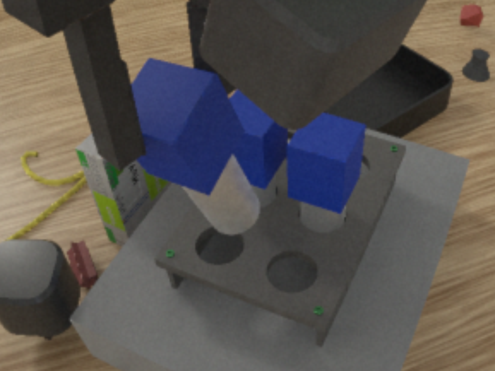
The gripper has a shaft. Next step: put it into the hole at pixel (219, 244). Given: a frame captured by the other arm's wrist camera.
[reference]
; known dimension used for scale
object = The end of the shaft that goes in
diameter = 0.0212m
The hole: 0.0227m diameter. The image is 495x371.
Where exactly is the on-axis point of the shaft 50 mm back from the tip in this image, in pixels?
(192, 147)
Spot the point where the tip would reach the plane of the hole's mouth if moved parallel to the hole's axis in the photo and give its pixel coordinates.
(240, 259)
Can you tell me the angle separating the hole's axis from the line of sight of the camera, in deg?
38°
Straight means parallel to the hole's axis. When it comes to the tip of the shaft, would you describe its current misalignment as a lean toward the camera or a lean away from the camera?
Away
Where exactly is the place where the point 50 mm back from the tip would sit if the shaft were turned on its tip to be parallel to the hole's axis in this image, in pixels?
(223, 113)
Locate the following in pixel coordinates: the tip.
(234, 210)
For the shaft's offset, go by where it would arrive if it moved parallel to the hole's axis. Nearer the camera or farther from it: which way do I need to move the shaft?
Farther from it.
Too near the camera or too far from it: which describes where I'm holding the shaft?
Too near the camera.
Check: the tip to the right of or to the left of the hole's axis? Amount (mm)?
Right, 8.2 mm
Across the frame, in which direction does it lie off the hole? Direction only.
right
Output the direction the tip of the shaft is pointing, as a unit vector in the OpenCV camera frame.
[0.19, 0.44, 0.88]
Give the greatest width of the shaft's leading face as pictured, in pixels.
53 px
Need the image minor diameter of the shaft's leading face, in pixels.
45 px
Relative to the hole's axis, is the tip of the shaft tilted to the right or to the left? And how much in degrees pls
Right, 14°
